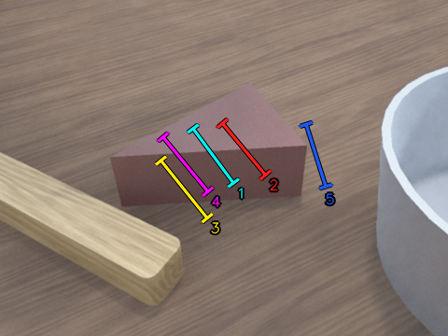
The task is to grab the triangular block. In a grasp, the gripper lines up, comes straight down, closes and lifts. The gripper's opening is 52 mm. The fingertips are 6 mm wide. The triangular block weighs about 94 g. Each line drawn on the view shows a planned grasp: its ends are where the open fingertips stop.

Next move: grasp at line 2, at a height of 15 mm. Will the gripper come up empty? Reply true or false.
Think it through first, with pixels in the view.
Open fingertips: [222, 123] and [265, 174]
Way in: a finger hits the triangular block at [262, 147].
Answer: true
